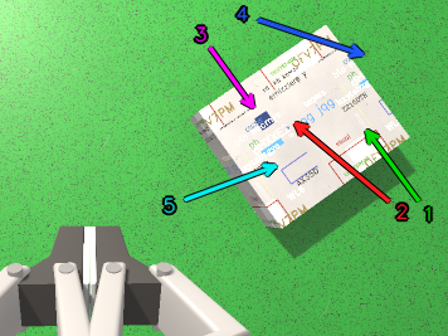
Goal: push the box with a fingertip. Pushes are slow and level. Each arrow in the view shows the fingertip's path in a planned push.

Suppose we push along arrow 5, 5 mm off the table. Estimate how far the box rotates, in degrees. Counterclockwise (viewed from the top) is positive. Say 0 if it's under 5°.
22

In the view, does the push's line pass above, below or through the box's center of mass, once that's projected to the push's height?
Below it

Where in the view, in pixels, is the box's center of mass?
[295, 127]

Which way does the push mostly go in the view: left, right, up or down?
right

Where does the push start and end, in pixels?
From [185, 199] to [274, 166]
